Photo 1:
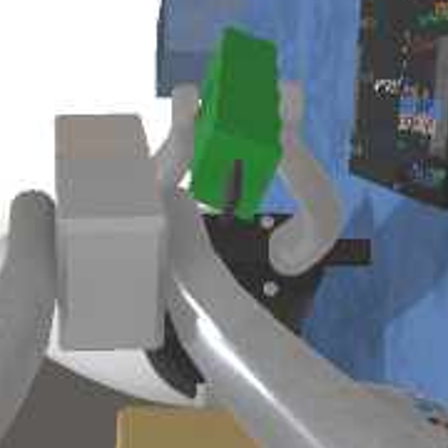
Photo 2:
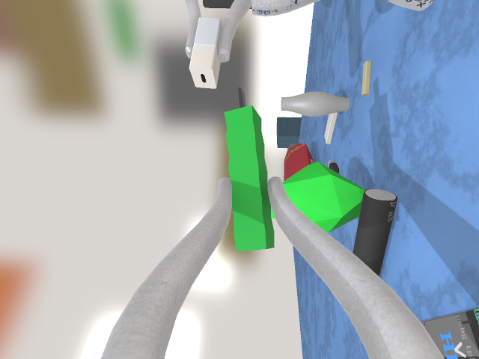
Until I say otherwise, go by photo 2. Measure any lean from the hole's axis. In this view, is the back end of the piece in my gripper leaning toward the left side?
No

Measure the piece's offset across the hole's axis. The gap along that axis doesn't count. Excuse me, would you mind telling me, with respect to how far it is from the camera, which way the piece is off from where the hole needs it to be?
Too near the camera

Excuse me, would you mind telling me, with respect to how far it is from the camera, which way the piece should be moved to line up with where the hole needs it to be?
Farther from the camera

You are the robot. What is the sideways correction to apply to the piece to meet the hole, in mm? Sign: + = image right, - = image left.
-23.5 mm

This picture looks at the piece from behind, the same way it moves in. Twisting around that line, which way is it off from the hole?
Counterclockwise.

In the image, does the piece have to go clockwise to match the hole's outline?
Yes.

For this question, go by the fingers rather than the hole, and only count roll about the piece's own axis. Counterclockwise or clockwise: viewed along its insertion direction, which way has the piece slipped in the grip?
It has slipped counterclockwise in the grip.

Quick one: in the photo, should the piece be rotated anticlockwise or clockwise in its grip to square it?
It should be rotated clockwise in its grip.

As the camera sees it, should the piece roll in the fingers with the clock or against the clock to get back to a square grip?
with the clock
